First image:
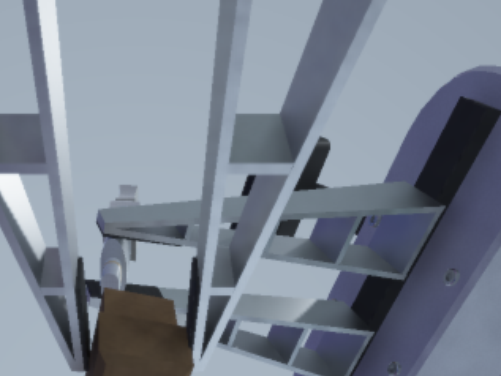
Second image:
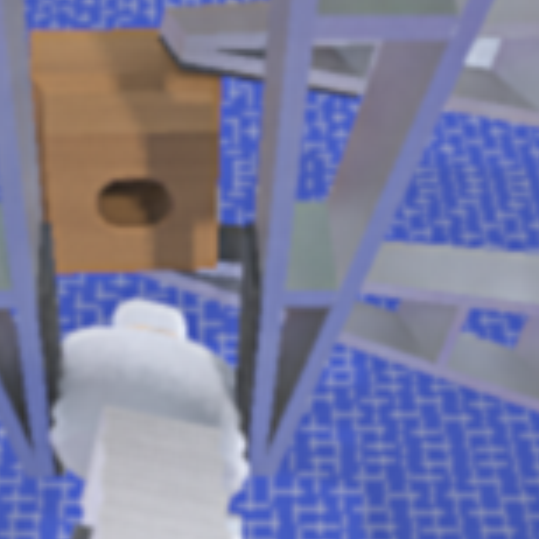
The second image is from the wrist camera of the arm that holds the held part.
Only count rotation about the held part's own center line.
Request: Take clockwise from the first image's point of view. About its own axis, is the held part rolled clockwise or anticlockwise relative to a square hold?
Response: Anticlockwise
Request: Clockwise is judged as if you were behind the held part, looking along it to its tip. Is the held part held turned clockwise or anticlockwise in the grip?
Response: Clockwise
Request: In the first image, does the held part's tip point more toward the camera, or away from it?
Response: Toward
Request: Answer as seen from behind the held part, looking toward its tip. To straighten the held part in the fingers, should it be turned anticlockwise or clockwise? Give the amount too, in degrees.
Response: Anticlockwise, 13°
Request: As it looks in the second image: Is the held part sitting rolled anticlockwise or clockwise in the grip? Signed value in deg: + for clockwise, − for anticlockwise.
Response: 13
